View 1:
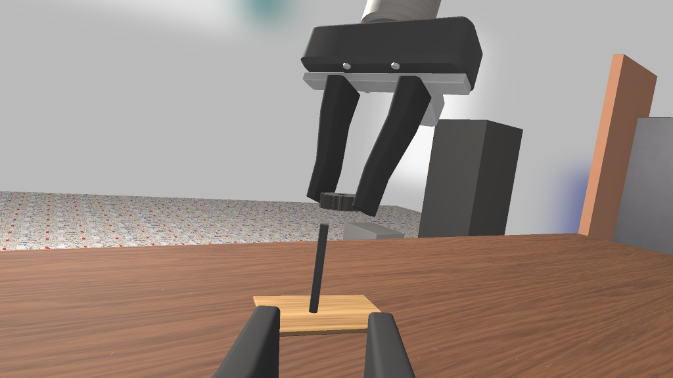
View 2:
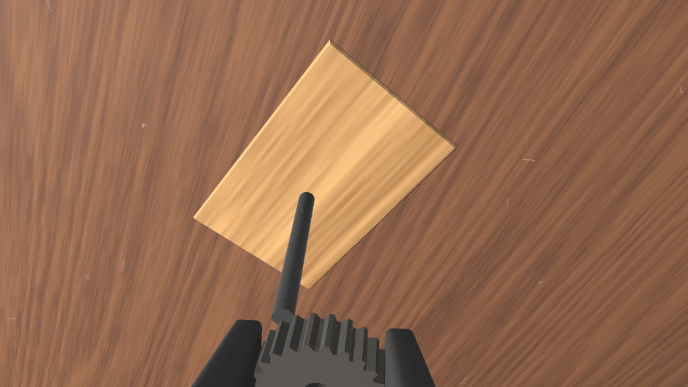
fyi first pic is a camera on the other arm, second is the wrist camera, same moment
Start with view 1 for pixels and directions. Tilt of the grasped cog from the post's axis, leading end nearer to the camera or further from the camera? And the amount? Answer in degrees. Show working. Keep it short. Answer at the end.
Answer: If it were straight, the grasped cog would be seen about 82° from end-on
It's seen about 84° from end-on
Its tail end leans 84 - 82 = 2° further from the camera, so its leading end points nearer to the camera
=> nearer, 2 deg
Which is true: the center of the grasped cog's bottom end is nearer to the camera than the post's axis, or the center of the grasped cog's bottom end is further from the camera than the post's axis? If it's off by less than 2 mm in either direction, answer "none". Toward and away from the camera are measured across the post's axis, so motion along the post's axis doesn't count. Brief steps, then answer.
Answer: View 1: leading end at (342, 208), post at (324, 224)
View 2: leading end at (323, 358), post at (282, 317)
Let g be the gap along the axis, d the offset away from view 1's camera, and s the offset to the right in view 1
s ≈ 9.5 mm
In view 1 it looks 10.8 mm out along the axis: 0.98 g + 0.19 d = 10.8
In view 2 it looks 10.6 mm across the axis (right is positive): -0.67 d + 0.74 s = 10.6
Solving: g = 12.1 mm, d = -5.3 mm
=> nearer
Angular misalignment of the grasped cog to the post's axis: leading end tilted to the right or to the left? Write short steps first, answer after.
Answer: Leading end at (342, 208)
10 mm back along its center line: (343, 192)
If it were straight, that would be at (344, 192)
The difference has a component of 0.9 px to the left
At about 1.66 px/mm, that's 0.9 / 1.66 = 0.5 mm
Its tail end leans asin(0.5 / 10) = 3° that way, so its leading end points to the right
=> right
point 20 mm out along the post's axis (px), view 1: (328, 192)
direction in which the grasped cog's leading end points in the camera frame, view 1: [-0.08, 0.99, 0.07]
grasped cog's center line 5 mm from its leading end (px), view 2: (320, 378)
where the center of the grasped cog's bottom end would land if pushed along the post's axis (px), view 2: (327, 318)
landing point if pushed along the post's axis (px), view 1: (339, 227)
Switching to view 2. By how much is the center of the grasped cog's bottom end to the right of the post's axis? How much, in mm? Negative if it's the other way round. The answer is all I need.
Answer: +10.7
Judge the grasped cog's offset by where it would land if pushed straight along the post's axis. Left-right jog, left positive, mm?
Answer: 10.7 mm
